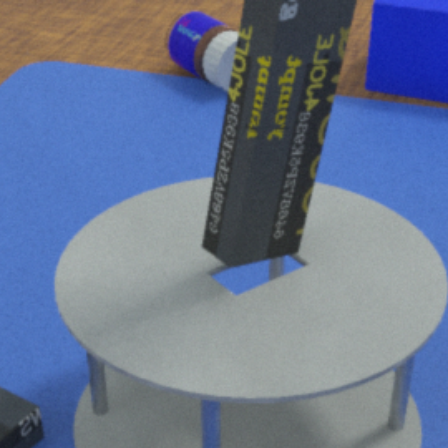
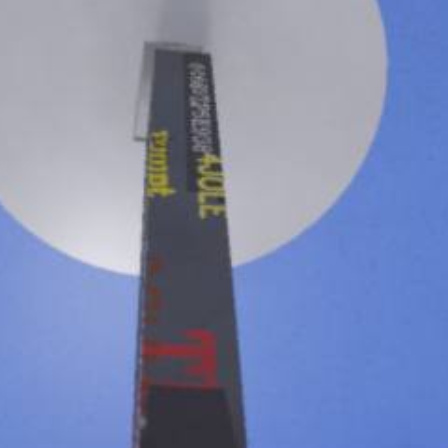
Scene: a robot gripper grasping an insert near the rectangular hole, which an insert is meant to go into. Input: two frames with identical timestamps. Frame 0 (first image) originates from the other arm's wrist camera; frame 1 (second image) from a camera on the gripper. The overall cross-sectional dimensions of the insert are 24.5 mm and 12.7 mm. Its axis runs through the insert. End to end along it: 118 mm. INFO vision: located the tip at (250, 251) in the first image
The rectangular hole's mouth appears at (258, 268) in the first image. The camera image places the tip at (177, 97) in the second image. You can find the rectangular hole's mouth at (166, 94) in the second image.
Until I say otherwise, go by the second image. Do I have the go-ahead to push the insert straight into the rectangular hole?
No. Swing the insert's back end 3° right and 11° to the near side, pivoting on its tip. Move the insert 2.4 mm left and 0.6 mm to the far side. Then slide it straight in.

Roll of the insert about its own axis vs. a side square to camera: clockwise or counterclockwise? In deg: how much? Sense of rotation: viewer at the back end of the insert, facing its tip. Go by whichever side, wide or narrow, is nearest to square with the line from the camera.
7° clockwise
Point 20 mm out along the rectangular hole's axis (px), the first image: (259, 204)
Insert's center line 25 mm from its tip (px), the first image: (267, 165)
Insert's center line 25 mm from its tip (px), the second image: (178, 156)
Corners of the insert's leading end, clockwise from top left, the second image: (156, 49), (208, 54), (196, 141), (148, 137)
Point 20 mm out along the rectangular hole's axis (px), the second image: (169, 122)
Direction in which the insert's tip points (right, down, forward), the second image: [0.00, -0.58, 0.82]
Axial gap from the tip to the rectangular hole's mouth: 4.7 mm
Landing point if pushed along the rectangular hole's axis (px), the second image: (176, 90)
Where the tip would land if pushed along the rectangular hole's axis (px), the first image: (249, 265)
